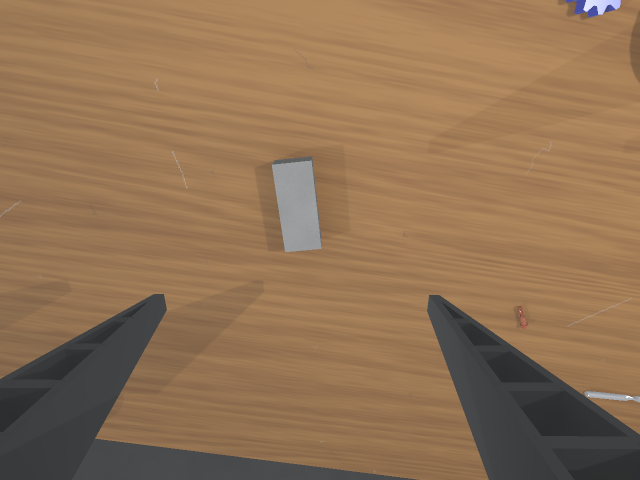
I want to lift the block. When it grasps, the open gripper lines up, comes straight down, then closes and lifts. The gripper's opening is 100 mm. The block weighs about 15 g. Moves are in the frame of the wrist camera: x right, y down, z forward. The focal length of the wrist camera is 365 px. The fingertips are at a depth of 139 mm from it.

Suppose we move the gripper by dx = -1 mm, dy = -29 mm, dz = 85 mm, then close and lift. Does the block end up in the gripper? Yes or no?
Yes
